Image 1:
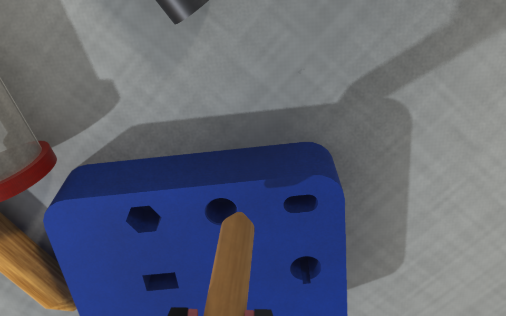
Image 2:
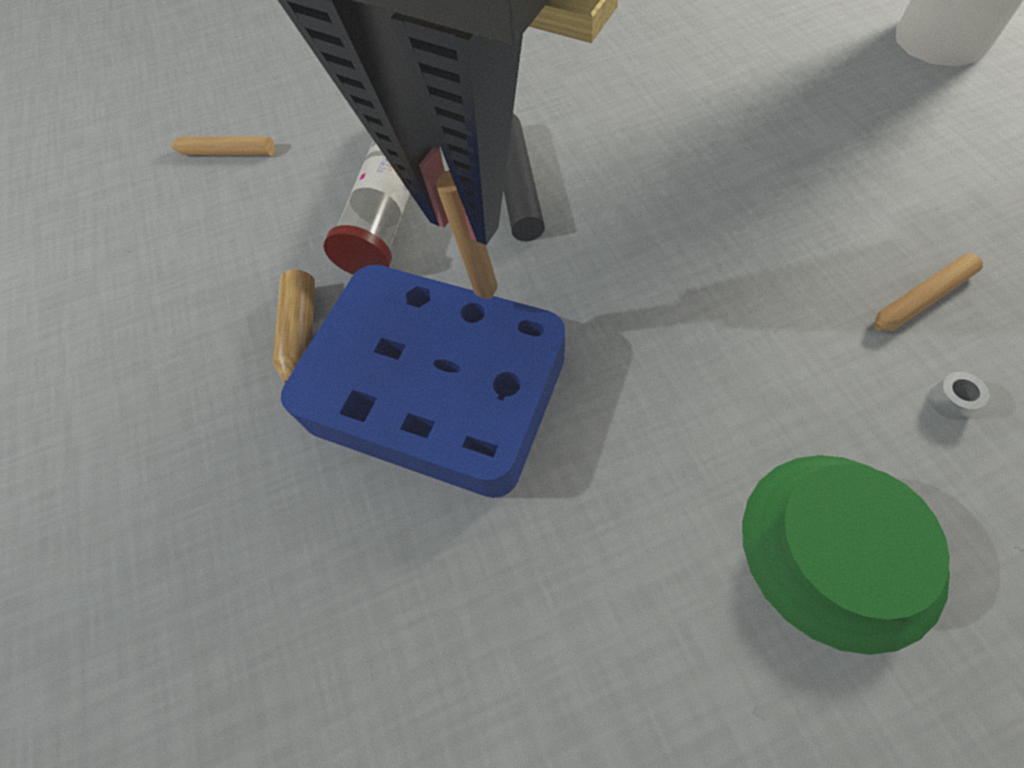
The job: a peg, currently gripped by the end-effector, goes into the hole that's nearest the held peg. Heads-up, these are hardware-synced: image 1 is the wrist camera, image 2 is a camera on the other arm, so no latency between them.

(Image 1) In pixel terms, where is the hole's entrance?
[221, 211]
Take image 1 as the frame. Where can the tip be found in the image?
[239, 216]
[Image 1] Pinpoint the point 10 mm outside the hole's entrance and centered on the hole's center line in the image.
[220, 229]
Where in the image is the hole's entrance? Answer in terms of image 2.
[473, 312]
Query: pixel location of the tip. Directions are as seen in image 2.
[488, 296]
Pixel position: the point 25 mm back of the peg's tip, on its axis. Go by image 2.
[476, 257]
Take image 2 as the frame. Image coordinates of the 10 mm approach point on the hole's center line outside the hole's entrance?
[469, 298]
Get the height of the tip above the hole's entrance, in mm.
9.4
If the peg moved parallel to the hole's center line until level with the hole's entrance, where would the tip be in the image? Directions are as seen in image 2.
[490, 308]
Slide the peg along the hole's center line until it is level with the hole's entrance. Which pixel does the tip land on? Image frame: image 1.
[239, 200]
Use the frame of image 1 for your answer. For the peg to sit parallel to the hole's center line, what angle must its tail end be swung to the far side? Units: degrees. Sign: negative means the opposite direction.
-2
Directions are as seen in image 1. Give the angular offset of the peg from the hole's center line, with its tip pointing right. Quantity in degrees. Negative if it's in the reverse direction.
4
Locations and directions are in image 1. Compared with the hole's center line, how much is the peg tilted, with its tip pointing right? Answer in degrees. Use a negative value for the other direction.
4
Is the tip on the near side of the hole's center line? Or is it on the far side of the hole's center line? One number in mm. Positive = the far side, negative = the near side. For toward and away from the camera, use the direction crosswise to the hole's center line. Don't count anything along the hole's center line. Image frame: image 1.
-5.3
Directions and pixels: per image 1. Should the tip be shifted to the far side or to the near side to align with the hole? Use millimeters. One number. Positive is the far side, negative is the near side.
5.3
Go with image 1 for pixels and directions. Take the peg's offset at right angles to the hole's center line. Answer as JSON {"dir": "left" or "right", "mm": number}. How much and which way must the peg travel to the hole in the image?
{"dir": "left", "mm": 6.2}
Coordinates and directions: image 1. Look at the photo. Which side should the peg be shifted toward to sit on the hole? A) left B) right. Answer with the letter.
A
